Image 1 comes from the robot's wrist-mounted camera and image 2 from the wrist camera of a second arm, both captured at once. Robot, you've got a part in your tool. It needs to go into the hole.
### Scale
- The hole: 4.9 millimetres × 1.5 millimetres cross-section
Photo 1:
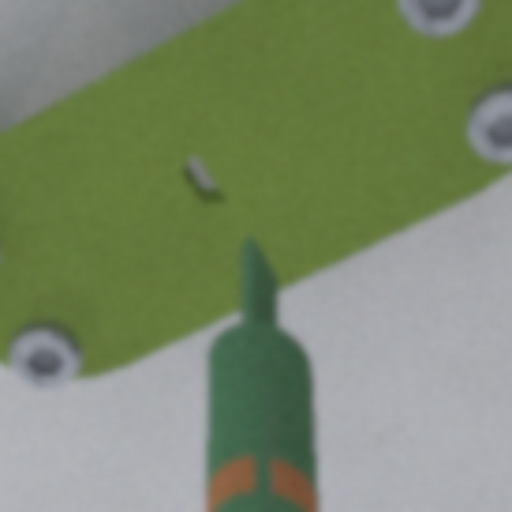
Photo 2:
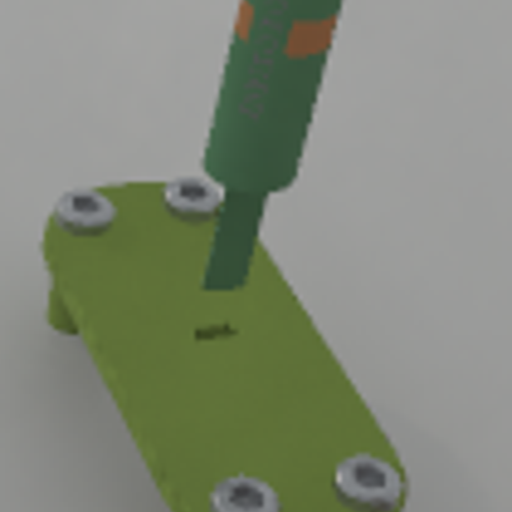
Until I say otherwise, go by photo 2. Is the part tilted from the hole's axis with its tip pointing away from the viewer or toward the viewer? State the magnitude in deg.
toward, 1°
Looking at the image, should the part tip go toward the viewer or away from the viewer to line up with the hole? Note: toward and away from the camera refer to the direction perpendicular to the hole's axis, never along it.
away
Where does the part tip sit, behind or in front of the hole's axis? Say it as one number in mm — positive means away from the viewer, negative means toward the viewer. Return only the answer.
-4
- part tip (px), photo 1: (257, 258)
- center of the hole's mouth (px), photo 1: (201, 183)
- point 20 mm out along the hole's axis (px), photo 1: (207, 350)
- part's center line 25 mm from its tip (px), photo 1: (262, 473)
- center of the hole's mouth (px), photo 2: (215, 331)
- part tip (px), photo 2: (220, 286)
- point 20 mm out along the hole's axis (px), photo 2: (248, 168)
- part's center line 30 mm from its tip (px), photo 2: (287, 16)
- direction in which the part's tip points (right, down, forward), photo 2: [-0.15, 0.83, 0.53]
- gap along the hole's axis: 9 mm
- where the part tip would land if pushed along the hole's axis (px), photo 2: (206, 357)
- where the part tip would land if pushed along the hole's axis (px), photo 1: (253, 187)
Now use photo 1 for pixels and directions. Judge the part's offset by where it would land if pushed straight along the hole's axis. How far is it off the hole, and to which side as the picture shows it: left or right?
4 mm to the right
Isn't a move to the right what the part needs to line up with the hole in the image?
No
